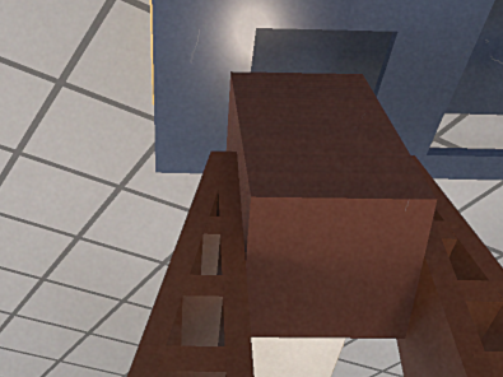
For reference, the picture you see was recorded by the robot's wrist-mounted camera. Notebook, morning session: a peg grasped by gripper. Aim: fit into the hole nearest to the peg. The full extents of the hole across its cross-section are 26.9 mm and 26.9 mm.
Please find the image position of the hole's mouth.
(315, 80)
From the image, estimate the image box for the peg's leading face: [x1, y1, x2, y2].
[224, 71, 362, 186]
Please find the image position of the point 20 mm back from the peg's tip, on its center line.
(306, 184)
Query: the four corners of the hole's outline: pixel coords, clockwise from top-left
(255, 27), (398, 31), (367, 126), (244, 123)
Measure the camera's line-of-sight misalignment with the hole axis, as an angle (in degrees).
45.3
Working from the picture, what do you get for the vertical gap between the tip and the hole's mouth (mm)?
9
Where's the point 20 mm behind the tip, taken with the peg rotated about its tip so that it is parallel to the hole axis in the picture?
(300, 214)
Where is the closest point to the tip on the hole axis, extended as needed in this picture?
(321, 114)
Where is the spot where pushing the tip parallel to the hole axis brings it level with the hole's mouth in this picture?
(286, 97)
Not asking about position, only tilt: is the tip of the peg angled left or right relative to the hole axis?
left
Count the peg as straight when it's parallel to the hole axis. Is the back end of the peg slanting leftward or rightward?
It slants rightward.
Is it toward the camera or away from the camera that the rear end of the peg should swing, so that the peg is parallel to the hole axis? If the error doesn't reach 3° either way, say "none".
away
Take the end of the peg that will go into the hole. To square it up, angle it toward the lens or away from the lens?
Toward the lens
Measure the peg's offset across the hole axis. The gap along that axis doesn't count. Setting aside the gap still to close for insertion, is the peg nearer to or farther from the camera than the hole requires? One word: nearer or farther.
farther
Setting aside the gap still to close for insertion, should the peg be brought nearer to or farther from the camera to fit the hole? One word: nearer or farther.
nearer
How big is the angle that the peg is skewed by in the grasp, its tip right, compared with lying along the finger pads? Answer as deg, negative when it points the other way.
-0.6
